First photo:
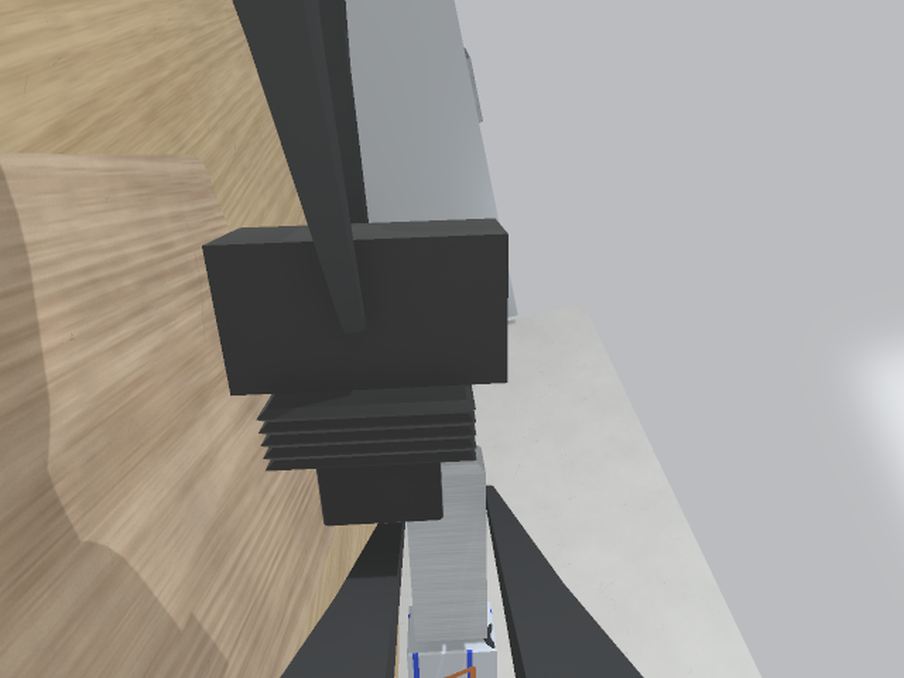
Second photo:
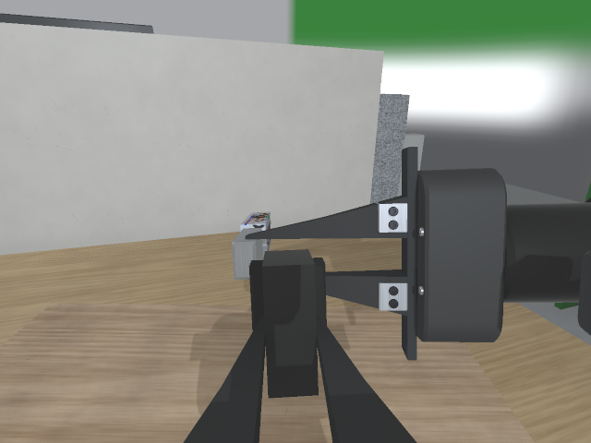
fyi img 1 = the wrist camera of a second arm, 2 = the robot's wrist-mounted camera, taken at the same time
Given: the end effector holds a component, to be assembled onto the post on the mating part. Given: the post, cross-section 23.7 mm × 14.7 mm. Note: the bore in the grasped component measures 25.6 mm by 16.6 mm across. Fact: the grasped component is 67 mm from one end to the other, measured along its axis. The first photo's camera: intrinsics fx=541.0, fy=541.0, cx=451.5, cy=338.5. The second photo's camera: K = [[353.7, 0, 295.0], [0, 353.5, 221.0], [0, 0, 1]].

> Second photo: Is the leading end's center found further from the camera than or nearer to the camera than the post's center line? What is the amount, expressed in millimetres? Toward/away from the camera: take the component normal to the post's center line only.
Further, 9 mm
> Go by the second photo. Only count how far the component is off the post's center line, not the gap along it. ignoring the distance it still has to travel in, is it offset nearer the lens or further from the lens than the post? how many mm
further from the lens, 9 mm
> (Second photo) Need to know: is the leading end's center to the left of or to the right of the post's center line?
Right
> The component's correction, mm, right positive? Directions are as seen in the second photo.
-28 mm
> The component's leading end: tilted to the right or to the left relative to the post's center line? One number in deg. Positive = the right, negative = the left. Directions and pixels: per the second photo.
-1
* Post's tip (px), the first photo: (443, 455)
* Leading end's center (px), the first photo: (386, 498)
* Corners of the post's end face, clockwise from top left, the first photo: (411, 447), (475, 444), (478, 463), (410, 467)
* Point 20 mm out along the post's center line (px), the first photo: (441, 395)
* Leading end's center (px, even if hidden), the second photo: (287, 285)
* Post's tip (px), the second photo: (244, 261)
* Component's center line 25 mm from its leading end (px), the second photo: (288, 299)
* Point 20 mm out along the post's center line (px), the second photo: (240, 269)
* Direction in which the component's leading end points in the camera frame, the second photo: [-0.05, -0.12, 0.99]
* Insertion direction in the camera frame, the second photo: [-0.03, -0.12, 0.99]
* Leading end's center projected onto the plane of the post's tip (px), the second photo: (287, 283)
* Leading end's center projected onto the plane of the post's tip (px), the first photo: (387, 512)
